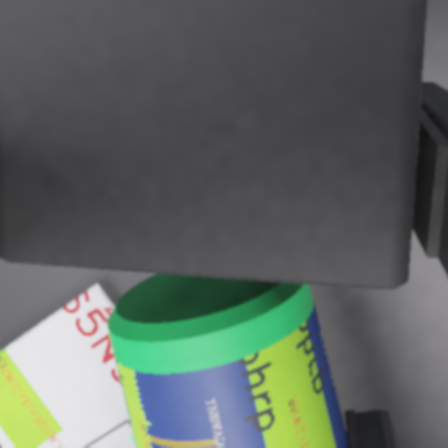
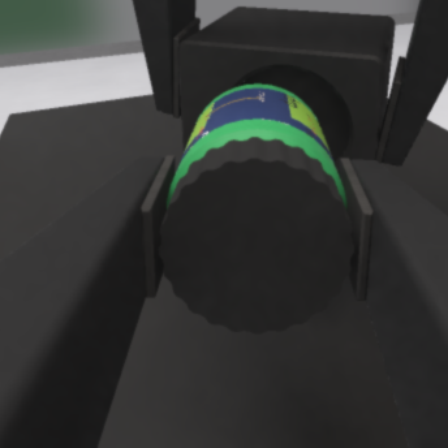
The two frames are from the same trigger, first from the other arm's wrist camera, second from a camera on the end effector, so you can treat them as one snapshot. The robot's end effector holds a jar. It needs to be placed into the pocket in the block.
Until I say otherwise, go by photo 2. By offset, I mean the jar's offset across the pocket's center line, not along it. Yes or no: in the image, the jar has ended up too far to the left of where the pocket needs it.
Yes
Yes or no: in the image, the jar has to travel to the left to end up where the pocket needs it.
No
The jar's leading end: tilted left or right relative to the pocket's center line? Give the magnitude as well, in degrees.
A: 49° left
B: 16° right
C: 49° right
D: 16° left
D
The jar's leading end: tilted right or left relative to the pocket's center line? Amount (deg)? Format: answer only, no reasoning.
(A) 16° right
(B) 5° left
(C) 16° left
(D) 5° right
C
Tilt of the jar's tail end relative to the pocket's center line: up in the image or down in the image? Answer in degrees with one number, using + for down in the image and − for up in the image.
-7
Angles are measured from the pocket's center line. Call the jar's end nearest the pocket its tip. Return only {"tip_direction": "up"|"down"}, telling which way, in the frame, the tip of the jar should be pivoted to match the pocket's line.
{"tip_direction": "up"}
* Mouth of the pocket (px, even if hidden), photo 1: (232, 213)
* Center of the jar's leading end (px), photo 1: (204, 282)
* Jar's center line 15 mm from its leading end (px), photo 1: (224, 365)
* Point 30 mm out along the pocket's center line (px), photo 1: (228, 373)
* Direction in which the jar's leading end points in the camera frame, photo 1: [-0.24, -0.97, 0.00]
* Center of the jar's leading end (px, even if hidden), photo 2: (257, 147)
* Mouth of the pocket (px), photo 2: (285, 129)
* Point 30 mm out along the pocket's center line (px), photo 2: (256, 177)
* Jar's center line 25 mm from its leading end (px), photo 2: (257, 180)
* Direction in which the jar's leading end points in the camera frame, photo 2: [0.01, -0.29, 0.96]
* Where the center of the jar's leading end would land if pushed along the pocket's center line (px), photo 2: (269, 128)
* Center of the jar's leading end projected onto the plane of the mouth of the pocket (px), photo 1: (205, 211)
